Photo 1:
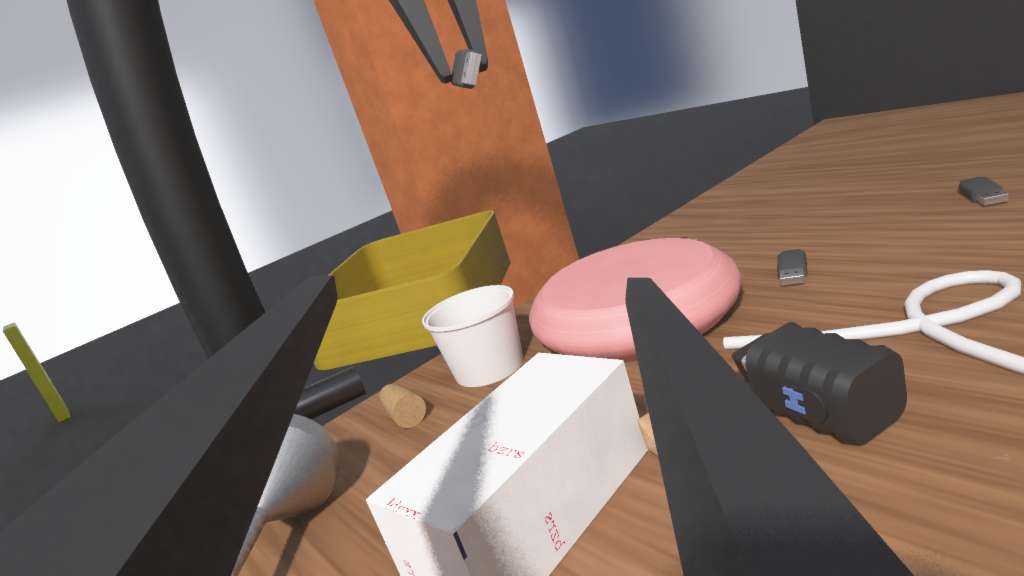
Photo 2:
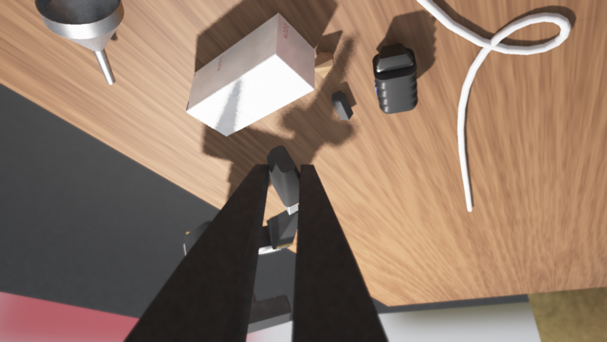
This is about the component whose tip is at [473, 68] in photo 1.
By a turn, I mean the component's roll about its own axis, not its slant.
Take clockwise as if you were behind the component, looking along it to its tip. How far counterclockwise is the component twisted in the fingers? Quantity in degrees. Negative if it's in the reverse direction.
29
